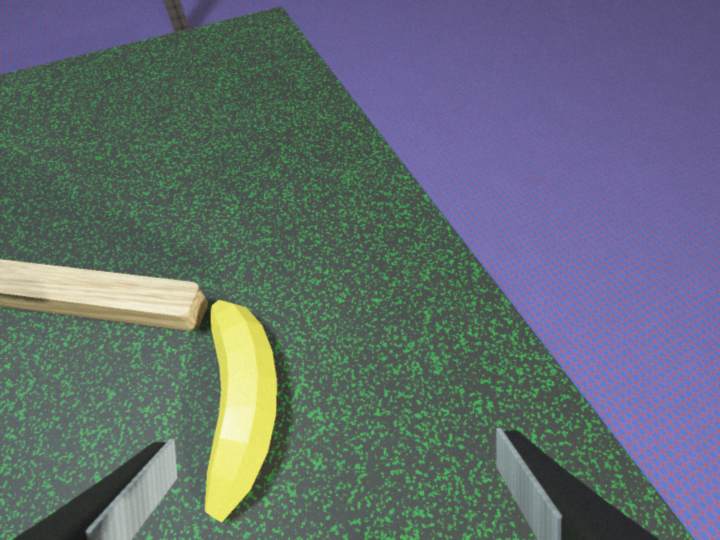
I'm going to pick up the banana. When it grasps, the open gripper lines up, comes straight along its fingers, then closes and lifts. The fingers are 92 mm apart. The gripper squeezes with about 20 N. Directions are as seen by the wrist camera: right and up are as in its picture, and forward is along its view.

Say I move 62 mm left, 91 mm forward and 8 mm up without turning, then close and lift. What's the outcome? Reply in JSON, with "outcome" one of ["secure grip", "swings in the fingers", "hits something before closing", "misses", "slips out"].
{"outcome": "misses"}

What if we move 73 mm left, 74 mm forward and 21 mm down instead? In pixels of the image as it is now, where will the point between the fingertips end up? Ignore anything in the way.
(184, 432)

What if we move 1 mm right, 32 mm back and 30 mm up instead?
(330, 374)

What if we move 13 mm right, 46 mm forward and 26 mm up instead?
(376, 337)

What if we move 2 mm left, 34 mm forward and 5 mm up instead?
(334, 400)
